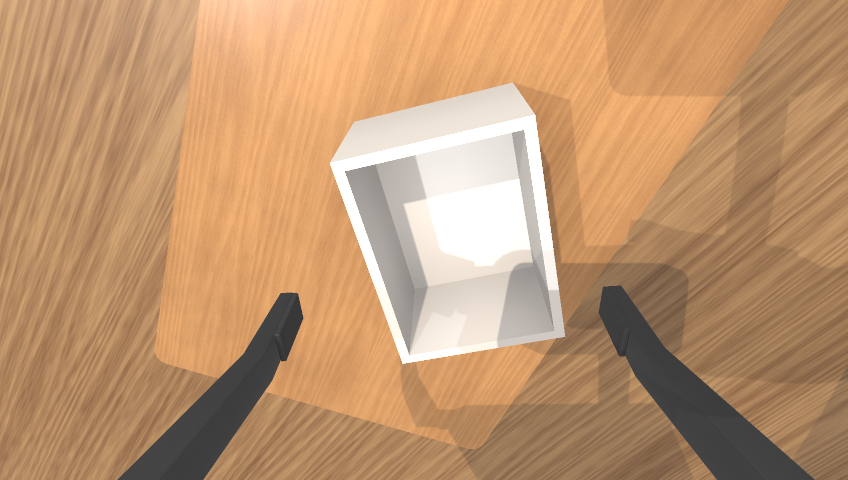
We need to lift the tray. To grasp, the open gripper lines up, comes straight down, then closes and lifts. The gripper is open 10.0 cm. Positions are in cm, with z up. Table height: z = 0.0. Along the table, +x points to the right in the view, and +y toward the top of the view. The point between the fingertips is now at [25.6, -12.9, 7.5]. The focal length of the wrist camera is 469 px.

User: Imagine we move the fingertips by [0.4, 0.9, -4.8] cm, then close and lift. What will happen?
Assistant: It's held firmly, and lifts cleanly.
